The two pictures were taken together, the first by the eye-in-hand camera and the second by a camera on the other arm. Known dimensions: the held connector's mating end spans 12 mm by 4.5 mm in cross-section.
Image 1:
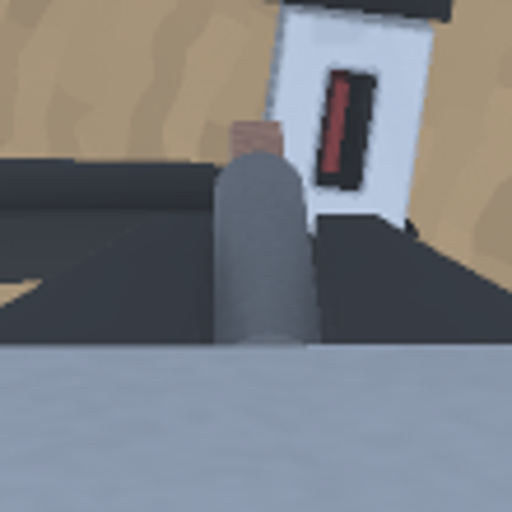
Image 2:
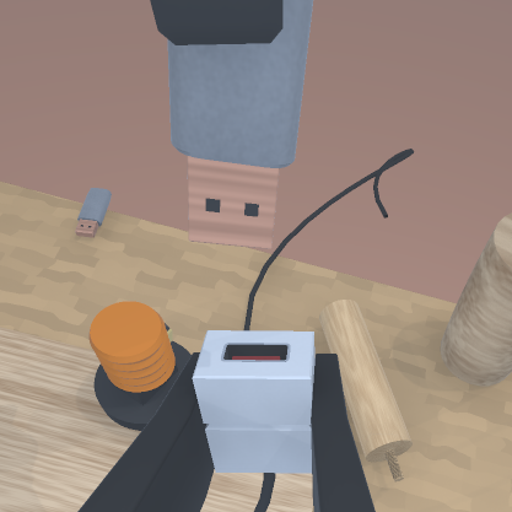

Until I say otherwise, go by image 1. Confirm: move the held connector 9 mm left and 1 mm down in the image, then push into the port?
Not yet. That move goes the wrong way. Swing the held connector's rear end 10° up in the image, pivoting on its leading end. Twist it 9° clockwise, as seen from its rear end. Shift the held connector 9 mm right and 1 mm down in the image. Then slide it straight in.
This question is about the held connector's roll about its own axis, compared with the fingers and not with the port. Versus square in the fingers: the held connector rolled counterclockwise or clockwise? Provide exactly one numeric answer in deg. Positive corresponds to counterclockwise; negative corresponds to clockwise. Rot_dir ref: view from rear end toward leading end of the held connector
0
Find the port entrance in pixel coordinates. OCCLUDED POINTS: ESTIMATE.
(345, 130)
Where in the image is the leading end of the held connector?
(256, 183)
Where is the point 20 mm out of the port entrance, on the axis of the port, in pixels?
(354, 173)
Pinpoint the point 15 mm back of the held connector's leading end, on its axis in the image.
(260, 255)
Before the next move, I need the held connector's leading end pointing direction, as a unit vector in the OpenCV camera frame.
[0.00, -0.28, 0.96]
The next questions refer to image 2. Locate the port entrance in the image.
(256, 352)
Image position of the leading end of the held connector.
(230, 239)
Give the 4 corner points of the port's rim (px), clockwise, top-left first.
(227, 344), (288, 344), (286, 360), (223, 359)
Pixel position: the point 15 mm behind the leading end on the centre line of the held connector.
(235, 130)
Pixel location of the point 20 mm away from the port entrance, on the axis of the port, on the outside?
(244, 261)
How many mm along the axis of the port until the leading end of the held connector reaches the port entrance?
29 mm
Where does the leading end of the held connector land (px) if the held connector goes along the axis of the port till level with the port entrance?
(251, 382)
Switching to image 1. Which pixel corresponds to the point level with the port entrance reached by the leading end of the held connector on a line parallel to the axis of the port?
(257, 119)
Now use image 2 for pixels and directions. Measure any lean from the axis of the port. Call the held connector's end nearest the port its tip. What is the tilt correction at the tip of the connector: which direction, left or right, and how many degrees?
Right, 10°
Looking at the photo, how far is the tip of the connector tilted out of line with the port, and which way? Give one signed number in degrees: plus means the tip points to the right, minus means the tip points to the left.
-10°
